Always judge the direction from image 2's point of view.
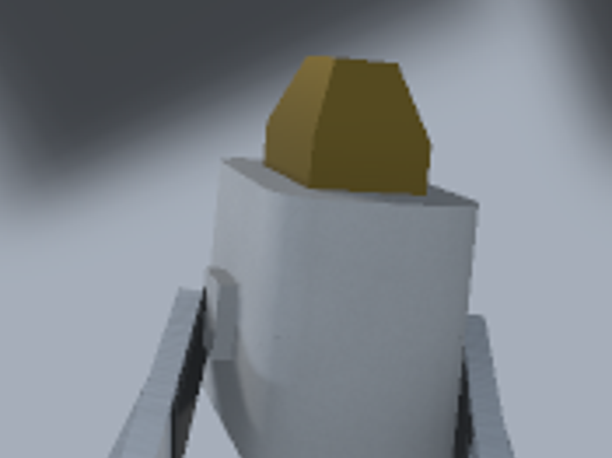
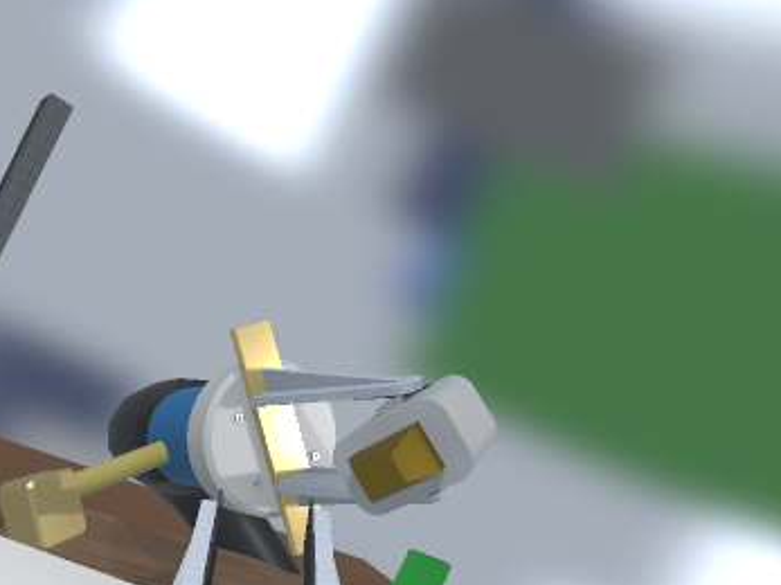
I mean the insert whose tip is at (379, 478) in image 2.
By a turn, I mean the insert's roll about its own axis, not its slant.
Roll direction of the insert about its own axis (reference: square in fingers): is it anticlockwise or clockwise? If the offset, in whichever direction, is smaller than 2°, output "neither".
Anticlockwise
